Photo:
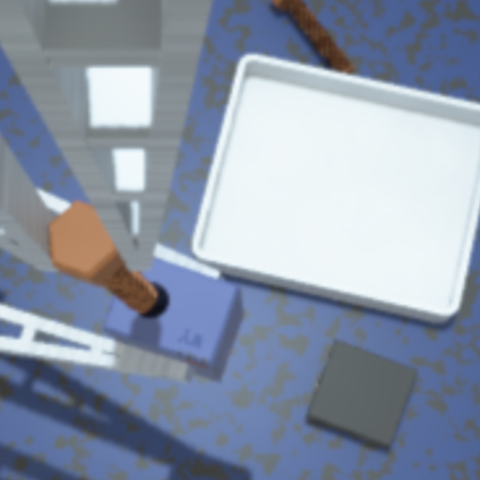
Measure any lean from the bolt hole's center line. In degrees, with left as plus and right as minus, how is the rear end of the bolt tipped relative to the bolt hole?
+3°

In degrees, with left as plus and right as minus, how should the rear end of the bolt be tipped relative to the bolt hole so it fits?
-3°

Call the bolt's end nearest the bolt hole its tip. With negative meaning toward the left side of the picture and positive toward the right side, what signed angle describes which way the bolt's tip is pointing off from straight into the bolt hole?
+3°

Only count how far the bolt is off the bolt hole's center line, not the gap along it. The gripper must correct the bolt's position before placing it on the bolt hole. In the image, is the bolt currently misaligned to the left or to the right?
To the left

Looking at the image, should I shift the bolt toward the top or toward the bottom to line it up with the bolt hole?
Shift it toward the top of the image.
